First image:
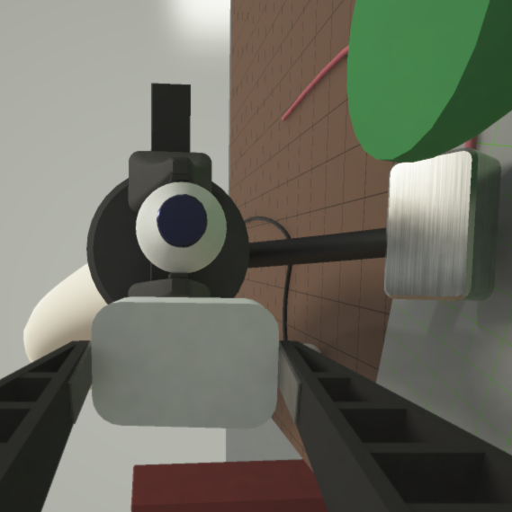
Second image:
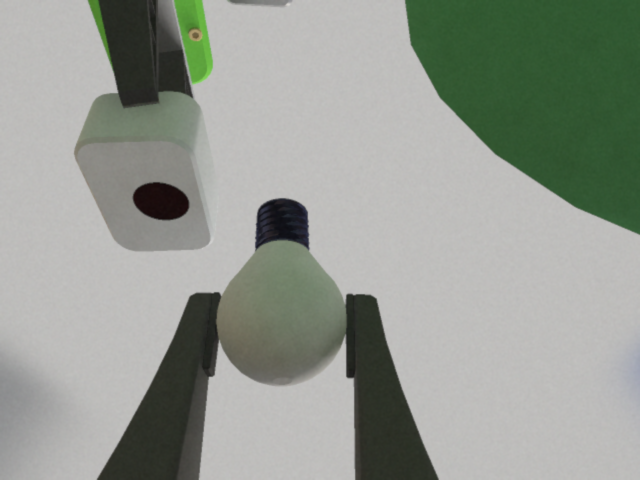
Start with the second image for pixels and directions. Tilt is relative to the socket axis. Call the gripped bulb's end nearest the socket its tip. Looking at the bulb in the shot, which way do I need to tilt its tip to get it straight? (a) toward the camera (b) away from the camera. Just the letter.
b
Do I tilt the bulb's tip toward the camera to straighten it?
No.
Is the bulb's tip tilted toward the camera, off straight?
Yes.
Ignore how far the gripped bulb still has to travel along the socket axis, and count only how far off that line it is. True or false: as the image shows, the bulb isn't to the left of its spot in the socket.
True
